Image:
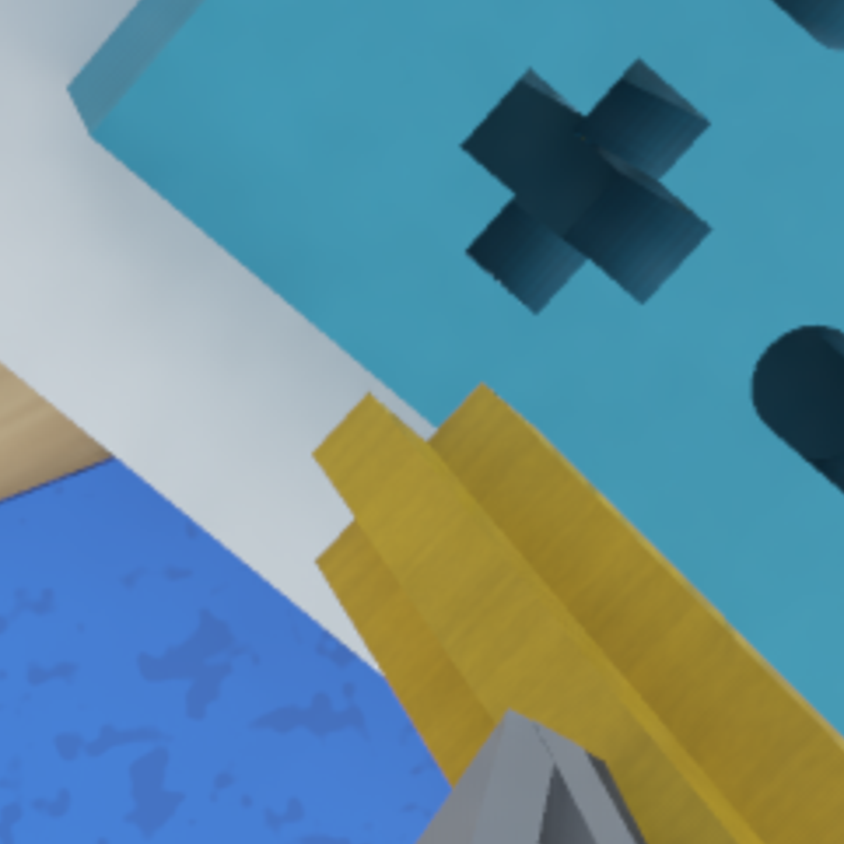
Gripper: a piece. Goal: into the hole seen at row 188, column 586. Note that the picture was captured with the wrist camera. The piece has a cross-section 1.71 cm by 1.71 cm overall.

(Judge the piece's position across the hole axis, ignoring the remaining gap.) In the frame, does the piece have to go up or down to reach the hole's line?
It has to go up in the frame.

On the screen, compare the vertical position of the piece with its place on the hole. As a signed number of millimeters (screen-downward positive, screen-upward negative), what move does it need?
-19.2 mm

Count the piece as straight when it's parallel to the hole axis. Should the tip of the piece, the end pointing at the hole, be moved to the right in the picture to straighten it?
Yes

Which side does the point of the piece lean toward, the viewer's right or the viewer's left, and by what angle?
The viewer's left, 2°

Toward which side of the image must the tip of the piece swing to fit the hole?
Right

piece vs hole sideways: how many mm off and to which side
13.9 mm, left

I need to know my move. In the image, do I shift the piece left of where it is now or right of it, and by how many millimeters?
Right of it, 13.9 mm
